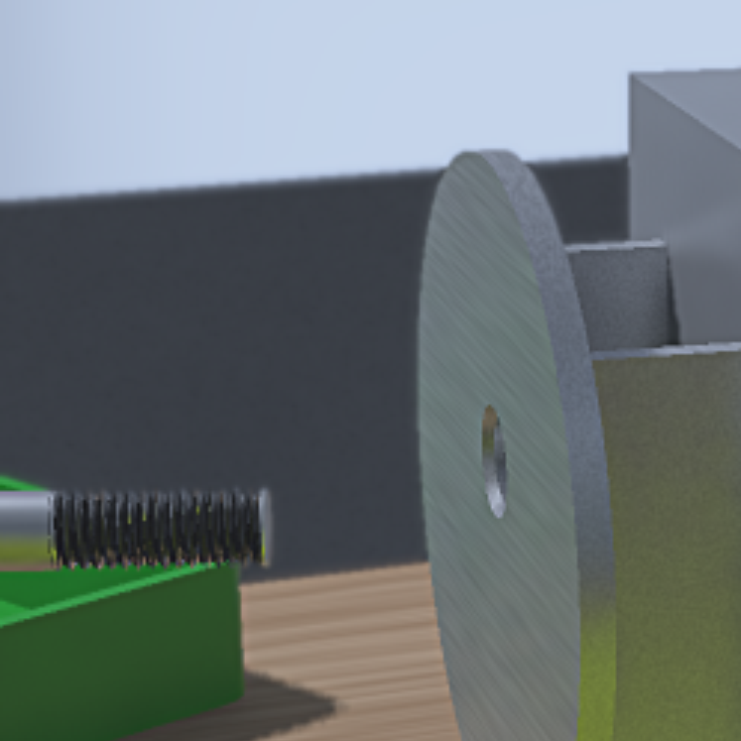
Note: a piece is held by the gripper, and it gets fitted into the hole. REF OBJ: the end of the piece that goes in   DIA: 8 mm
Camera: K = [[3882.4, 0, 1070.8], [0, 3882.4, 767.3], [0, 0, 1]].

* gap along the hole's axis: 22.8 mm

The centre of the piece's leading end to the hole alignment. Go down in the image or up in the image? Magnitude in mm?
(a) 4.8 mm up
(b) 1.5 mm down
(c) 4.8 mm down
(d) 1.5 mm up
a
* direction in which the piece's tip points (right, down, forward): [0.99, -0.02, 0.12]

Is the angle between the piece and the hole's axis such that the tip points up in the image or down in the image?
down

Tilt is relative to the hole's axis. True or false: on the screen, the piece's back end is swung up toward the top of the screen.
True

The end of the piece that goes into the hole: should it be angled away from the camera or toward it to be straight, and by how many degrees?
Away from the camera, 14°
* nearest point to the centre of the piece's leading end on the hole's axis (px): (263, 478)
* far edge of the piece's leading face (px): (272, 527)
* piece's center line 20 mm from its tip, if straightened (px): (58, 544)
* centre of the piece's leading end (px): (268, 527)
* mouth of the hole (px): (494, 461)
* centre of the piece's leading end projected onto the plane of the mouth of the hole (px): (499, 509)
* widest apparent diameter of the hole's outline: 92 px
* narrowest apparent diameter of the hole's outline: 19 px
